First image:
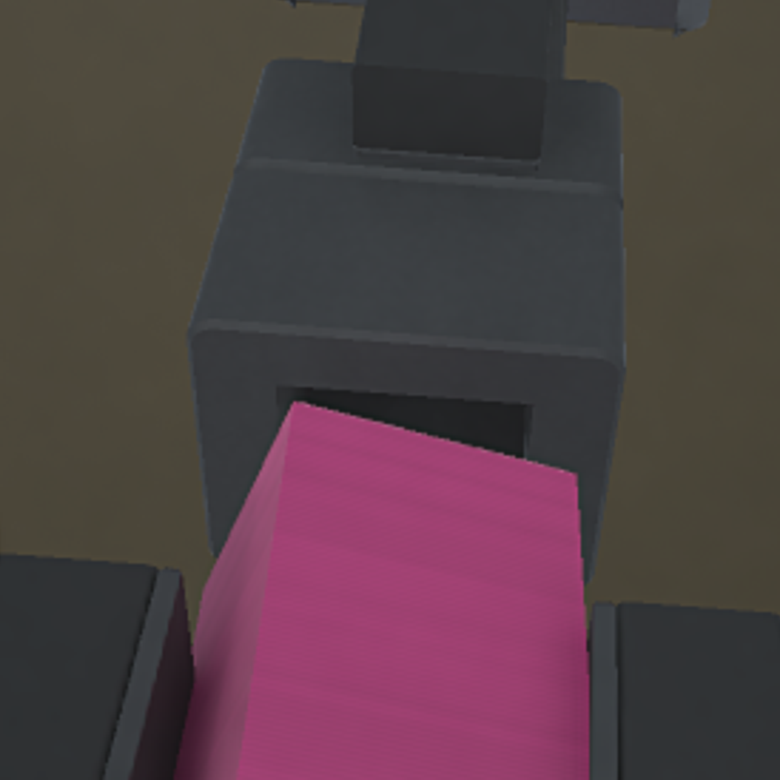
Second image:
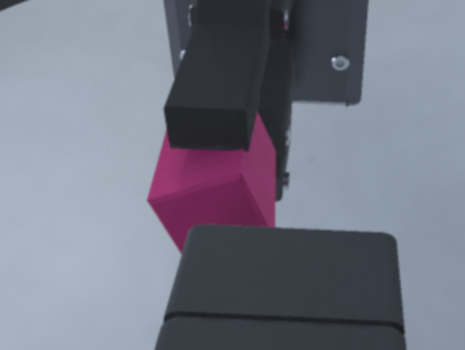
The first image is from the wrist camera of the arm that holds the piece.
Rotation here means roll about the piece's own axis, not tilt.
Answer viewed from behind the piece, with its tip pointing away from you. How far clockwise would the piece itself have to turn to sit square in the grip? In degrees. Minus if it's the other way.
-19
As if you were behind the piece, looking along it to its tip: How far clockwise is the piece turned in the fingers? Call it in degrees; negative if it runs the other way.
19
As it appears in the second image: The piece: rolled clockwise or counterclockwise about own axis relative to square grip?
Counterclockwise
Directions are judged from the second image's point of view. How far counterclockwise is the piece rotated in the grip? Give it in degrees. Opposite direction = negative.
19
